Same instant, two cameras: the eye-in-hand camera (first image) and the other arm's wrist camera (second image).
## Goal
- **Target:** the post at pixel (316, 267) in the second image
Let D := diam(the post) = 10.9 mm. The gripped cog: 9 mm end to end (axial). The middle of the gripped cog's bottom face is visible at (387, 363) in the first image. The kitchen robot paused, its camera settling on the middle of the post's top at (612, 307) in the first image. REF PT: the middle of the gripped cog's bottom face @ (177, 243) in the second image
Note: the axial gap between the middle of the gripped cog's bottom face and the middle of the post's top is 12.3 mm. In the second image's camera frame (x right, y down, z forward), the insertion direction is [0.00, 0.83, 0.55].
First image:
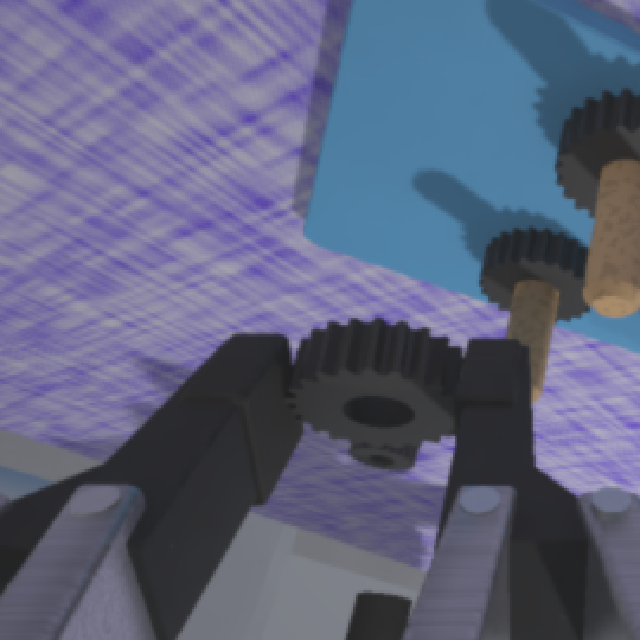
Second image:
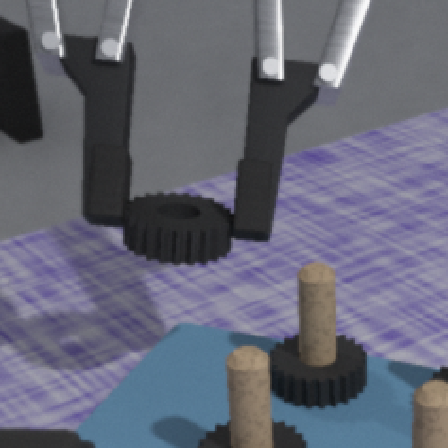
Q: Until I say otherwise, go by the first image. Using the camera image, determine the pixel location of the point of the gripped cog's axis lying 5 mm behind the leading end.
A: (382, 389)

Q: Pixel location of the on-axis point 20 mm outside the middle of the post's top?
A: (598, 413)

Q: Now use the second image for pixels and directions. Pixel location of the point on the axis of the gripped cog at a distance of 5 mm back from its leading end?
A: (178, 226)

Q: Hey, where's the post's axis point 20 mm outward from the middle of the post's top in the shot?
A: (315, 201)

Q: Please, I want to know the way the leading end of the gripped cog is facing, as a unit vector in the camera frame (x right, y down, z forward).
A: [-0.12, 0.86, 0.49]

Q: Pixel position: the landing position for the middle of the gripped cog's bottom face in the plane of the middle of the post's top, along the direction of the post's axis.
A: (180, 284)

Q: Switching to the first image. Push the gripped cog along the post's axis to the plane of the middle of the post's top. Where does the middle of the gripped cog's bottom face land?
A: (405, 303)

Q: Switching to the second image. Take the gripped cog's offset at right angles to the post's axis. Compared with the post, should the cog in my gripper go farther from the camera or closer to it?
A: It should go farther from the camera.

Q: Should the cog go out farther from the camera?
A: Yes

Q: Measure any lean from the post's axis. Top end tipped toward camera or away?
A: away

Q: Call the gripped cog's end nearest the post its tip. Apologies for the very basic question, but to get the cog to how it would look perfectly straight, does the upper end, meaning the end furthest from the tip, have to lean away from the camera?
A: No

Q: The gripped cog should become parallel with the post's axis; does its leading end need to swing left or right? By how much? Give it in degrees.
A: right, 8°

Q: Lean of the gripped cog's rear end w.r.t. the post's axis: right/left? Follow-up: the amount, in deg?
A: right, 8°

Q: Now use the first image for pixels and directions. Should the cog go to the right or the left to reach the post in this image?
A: The right

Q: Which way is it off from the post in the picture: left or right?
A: Left
